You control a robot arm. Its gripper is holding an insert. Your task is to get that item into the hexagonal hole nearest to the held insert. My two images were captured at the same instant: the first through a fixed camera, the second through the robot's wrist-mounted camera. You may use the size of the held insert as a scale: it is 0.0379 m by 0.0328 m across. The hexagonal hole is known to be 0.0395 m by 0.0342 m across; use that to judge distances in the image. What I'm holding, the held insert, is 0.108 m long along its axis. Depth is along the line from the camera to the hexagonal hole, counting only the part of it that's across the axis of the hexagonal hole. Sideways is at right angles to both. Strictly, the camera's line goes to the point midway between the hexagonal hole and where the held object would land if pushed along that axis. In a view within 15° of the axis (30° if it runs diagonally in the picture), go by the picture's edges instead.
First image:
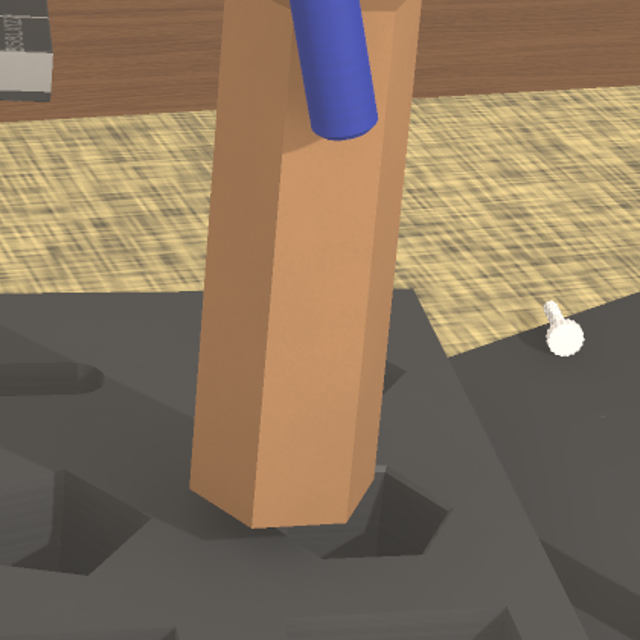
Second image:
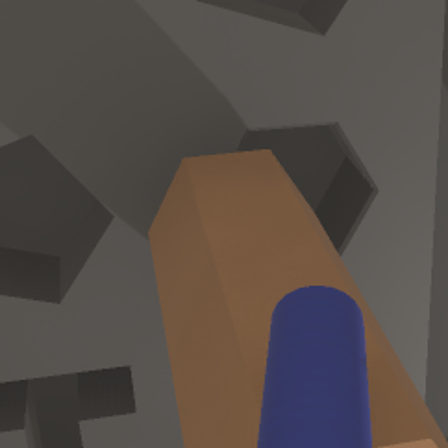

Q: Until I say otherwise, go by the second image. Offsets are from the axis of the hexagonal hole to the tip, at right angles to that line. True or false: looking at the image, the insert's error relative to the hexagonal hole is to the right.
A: False
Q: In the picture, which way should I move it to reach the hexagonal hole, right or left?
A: right
